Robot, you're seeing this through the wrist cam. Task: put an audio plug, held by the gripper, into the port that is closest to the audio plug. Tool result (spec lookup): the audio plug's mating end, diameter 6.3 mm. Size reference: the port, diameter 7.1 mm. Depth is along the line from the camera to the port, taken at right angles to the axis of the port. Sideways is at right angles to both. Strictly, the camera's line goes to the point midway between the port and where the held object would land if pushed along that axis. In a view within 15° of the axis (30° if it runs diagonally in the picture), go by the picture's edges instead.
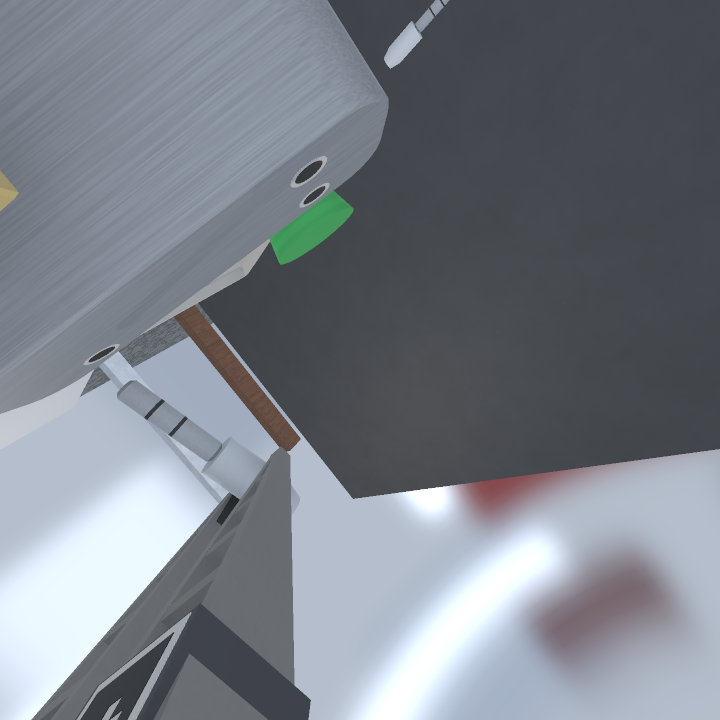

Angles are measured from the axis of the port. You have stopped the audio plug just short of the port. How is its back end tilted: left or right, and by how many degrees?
Right, 13°
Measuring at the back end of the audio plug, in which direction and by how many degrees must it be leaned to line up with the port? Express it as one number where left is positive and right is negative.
+13°
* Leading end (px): (123,387)
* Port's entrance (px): (102,354)
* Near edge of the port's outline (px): (100,351)
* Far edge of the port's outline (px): (103,356)
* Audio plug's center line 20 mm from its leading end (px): (187,432)
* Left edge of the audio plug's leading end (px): (117,393)
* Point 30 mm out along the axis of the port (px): (177,440)
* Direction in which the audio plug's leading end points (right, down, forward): [-0.72, -0.65, -0.25]
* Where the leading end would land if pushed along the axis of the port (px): (96,355)
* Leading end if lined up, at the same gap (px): (128,385)
